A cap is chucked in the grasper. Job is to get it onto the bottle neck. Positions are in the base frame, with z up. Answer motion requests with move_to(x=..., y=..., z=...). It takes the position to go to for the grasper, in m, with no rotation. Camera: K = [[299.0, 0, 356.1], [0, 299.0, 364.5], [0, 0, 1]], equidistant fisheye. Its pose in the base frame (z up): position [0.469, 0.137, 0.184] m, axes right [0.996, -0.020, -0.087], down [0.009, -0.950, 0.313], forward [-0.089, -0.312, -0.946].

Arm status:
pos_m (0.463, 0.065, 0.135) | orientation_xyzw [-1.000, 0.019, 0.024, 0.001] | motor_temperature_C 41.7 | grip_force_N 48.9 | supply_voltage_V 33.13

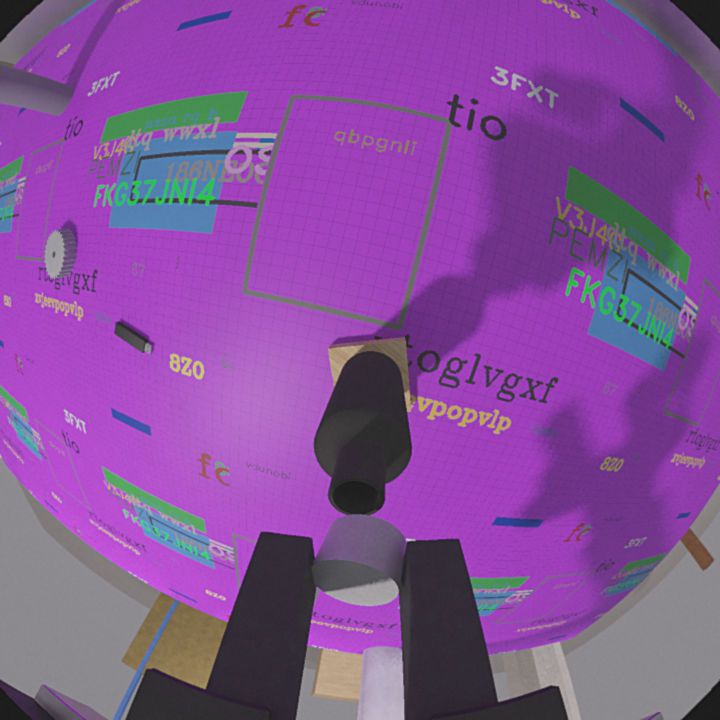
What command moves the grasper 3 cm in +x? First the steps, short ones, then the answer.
Now at (0.463, 0.065, 0.135)
Move by (0.030, 0.000, 0.000)
x: 0.463 + 0.030 = 0.493
y: 0.065 + 0.000 = 0.065
z: 0.135 + 0.000 = 0.135
Answer: move_to(x=0.493, y=0.065, z=0.135)
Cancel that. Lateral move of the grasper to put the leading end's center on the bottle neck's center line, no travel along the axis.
move_to(x=0.459, y=0.068, z=0.135)
